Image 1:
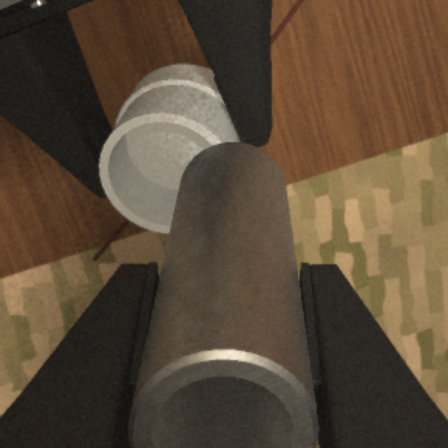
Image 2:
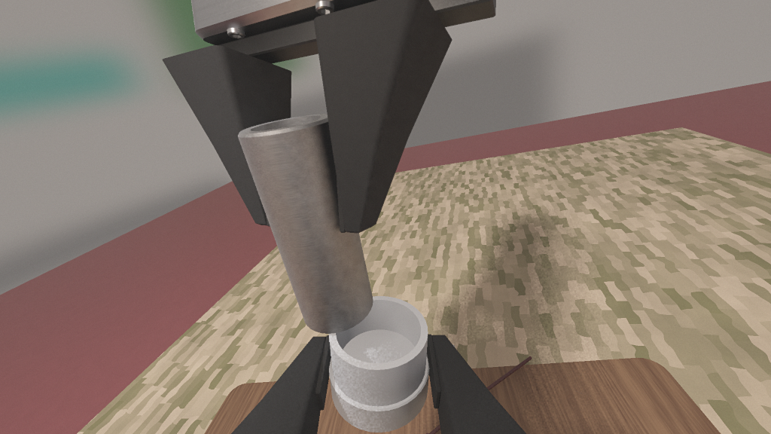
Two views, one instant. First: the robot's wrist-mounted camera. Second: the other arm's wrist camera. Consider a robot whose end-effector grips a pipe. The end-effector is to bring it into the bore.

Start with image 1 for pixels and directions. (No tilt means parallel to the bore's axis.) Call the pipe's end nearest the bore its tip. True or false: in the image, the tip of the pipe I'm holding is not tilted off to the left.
False
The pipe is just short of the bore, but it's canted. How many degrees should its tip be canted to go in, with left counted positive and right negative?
-4°
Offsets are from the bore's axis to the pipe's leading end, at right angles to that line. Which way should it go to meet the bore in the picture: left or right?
Left
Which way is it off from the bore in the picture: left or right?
Right
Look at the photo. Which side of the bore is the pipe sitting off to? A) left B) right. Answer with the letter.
B
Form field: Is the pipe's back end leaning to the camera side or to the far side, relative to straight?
The back end leans 7° to the camera side.
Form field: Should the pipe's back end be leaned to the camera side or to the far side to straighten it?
The back end should be leaned 7° to the far side.
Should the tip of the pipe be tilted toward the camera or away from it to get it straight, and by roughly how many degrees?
Toward the camera, 7°
